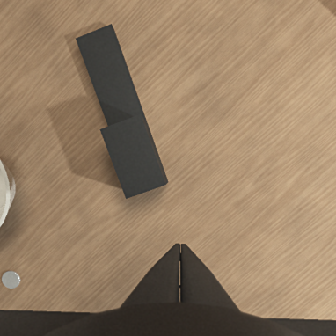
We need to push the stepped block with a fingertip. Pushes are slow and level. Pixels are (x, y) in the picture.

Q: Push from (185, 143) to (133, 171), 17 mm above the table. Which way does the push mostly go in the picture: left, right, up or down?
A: left

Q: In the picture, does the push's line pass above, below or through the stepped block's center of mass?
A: Below it

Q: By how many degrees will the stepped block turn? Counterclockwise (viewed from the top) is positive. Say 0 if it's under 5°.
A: -26
